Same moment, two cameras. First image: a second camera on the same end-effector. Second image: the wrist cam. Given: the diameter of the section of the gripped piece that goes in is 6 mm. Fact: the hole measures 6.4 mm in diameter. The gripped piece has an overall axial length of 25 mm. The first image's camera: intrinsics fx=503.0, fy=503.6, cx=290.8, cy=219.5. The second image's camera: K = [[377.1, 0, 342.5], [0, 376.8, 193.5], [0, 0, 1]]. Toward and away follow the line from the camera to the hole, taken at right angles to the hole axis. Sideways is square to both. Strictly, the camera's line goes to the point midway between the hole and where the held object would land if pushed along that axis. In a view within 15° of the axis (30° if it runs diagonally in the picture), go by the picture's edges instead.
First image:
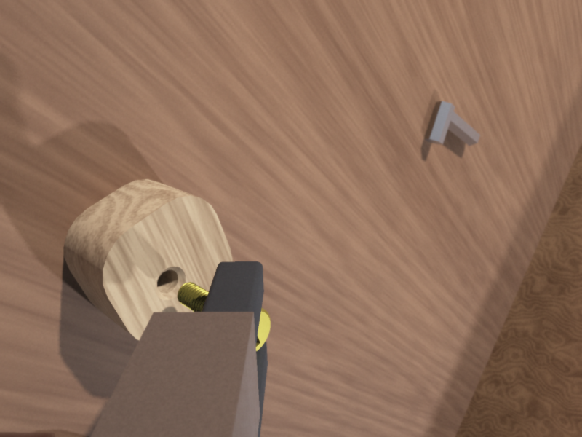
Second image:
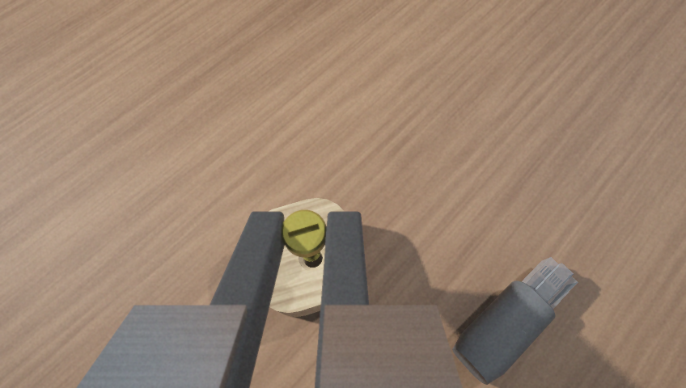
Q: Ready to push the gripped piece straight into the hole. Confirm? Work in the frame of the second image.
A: Yes. It's lined up and straight, so push it straight in.
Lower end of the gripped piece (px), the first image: (186, 292)
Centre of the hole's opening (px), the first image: (170, 283)
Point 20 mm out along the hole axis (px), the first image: (219, 312)
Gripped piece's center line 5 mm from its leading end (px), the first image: (198, 300)
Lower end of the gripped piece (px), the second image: (311, 252)
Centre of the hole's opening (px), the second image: (312, 257)
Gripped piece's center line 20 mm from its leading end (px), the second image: (305, 235)
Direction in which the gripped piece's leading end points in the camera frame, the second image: [-0.01, 0.36, 0.93]
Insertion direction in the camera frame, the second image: [0.00, 0.36, 0.93]
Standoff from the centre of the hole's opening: 7 mm
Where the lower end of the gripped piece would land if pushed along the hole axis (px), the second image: (312, 257)
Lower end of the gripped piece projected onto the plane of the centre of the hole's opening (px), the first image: (170, 283)
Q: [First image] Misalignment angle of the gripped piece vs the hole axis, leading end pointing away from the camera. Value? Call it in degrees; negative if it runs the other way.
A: 0
